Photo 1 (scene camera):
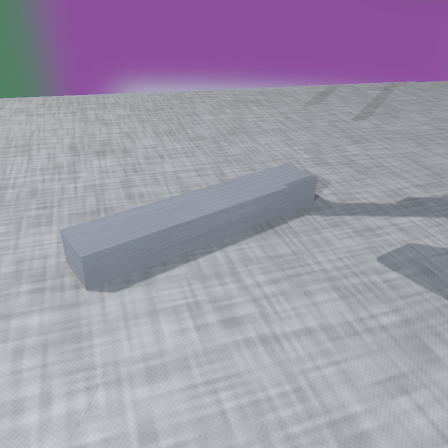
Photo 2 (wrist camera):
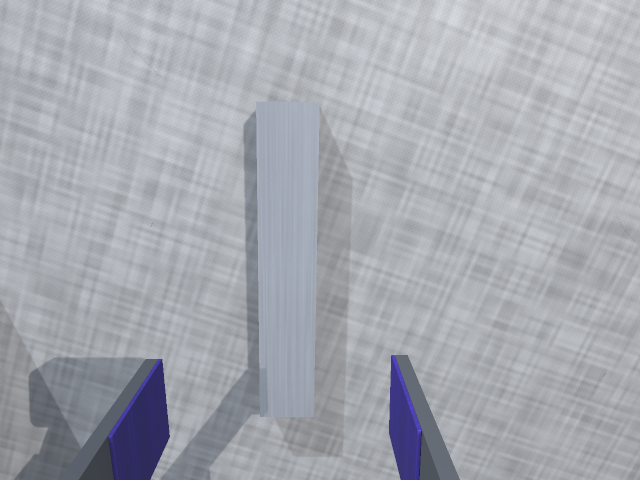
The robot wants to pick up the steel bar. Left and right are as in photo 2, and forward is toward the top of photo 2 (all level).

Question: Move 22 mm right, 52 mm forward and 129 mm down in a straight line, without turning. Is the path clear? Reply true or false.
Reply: false
